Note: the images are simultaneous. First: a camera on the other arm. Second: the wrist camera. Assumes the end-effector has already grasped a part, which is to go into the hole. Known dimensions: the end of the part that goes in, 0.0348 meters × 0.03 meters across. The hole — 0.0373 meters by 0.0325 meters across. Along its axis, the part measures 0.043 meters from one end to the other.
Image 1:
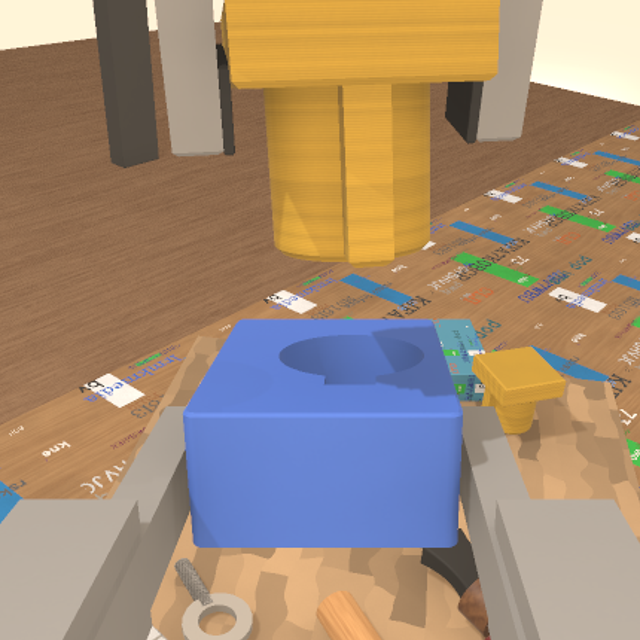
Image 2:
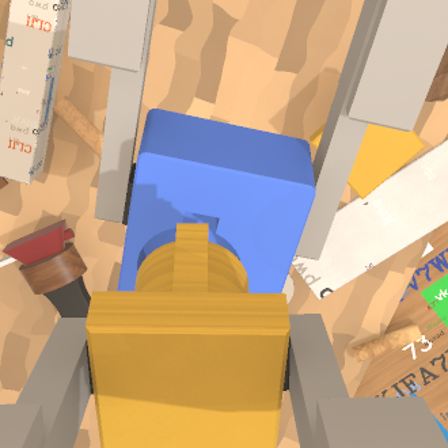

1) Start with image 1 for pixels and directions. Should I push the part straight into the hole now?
No. Turn the part 10° clockwise, as seen from its back end. Move the part 17 mm to the far side. Then guide it straight in.
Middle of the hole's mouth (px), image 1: (351, 354)
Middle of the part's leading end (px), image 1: (352, 246)
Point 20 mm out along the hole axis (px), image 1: (351, 265)
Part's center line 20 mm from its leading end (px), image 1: (348, 138)
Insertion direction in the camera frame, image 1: [0.00, 0.94, 0.33]
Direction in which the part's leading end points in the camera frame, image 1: [0.03, 0.93, 0.36]
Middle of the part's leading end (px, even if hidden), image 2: (192, 283)
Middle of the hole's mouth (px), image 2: (189, 269)
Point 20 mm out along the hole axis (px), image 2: (185, 312)
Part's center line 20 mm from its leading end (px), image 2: (190, 332)
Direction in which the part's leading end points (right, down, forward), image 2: [-0.03, -0.65, 0.76]
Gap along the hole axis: 27 mm
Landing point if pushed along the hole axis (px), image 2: (197, 225)
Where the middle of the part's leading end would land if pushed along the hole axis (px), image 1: (353, 378)

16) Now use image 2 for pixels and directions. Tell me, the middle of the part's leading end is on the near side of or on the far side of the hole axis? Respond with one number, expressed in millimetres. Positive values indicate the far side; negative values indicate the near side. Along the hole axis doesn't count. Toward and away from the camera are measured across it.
-17
